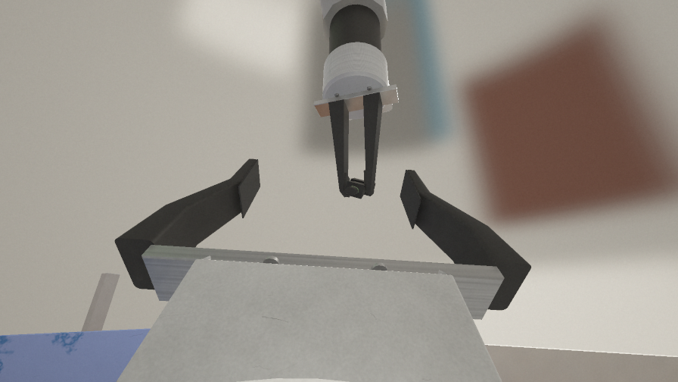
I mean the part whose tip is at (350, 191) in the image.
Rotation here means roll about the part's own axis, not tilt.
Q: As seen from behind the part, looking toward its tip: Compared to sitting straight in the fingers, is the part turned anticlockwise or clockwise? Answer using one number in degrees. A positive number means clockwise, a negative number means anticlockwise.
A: -21
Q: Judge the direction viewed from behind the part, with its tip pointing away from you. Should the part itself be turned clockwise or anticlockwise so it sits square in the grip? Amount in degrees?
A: clockwise, 21°
